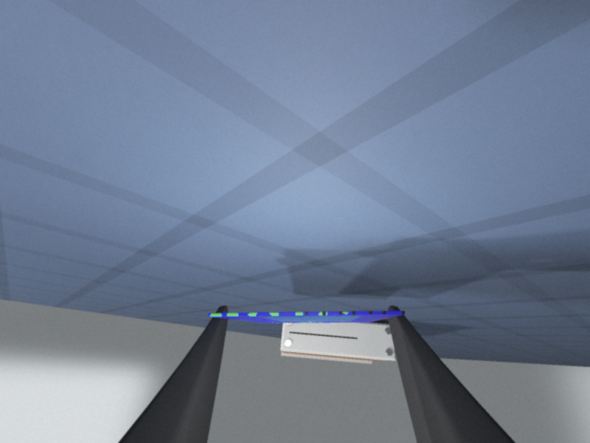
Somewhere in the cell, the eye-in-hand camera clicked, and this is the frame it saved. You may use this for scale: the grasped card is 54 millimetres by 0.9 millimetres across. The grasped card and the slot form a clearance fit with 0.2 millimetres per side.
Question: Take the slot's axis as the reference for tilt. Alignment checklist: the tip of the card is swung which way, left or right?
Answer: right
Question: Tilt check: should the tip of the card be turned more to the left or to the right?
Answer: left
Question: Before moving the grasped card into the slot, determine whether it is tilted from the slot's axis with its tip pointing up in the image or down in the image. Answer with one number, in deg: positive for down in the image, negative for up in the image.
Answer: -4.5
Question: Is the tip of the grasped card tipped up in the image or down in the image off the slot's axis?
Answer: up
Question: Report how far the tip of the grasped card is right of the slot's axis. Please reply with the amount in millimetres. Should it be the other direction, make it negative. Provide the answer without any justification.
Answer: -11
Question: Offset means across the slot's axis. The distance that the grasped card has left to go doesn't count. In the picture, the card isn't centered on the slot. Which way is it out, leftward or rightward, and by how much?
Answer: Leftward, 11 mm
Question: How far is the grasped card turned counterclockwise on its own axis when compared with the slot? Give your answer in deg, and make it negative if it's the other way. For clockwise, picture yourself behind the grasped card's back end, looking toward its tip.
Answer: 4.8
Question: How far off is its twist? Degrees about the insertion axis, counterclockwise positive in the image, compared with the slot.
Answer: +4.8
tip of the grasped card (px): [317, 322]
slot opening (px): [323, 335]
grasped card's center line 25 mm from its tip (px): [314, 320]
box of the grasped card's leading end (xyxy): [270, 320, 365, 323]
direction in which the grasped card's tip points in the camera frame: [0.11, 0.34, 0.94]
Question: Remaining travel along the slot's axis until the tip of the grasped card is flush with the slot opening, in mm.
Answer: Hard to tell when looking along the axis: roughly 70 to 97 mm. A look from the side would help.
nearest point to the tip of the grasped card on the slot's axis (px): [336, 323]
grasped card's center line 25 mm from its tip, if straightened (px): [320, 316]
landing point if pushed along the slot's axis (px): [310, 334]
